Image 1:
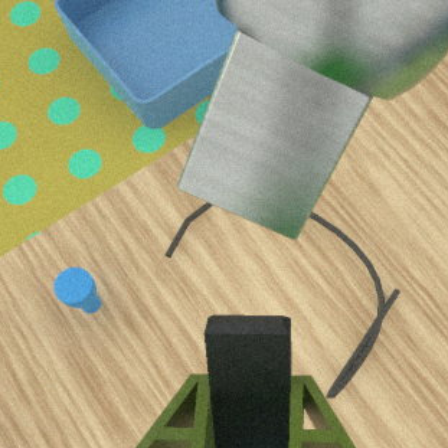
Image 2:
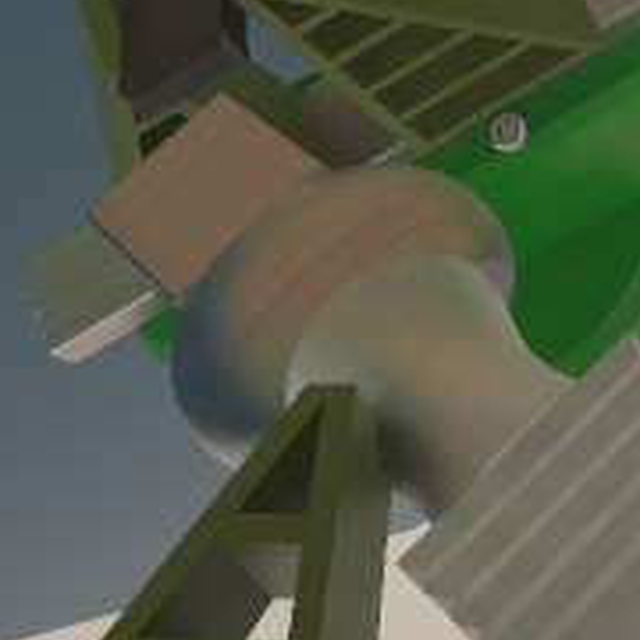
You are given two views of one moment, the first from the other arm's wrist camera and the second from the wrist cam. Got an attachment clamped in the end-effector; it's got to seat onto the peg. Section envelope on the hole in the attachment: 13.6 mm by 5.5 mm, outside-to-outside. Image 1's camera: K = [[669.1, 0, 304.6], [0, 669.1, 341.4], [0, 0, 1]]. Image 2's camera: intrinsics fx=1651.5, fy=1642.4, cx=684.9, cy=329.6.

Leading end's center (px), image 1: (241,201)
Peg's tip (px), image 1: (247,319)
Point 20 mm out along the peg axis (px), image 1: (241,191)
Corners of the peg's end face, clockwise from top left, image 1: (214,314), (283,315), (282,323), (212,322)
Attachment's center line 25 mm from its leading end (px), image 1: (324,18)
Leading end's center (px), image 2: (181,181)
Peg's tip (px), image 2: (183,81)
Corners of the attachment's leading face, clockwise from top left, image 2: (81,212), (221,88), (275,151), (142,272)
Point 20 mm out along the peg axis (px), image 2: (181,190)
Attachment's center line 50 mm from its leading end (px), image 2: (458,415)
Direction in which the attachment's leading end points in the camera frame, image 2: [-0.60, -0.40, 0.69]
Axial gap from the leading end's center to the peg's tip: 19 mm
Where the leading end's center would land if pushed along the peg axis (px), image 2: (182,81)
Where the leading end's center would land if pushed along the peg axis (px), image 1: (247,319)

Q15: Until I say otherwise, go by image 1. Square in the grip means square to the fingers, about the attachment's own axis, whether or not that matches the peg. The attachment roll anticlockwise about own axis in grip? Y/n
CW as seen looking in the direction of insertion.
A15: Yes

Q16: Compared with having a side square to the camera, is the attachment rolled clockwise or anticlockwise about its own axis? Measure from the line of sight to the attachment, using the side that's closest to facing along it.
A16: Anticlockwise

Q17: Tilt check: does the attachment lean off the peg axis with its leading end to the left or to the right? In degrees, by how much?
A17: Left, 24 degrees

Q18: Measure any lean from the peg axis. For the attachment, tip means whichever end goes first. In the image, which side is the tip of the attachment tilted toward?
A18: Left

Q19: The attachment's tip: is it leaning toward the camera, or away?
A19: away

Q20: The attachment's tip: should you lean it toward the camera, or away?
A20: toward

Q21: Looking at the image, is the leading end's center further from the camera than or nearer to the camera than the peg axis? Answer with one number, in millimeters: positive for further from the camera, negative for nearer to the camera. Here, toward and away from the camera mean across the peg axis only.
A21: 0
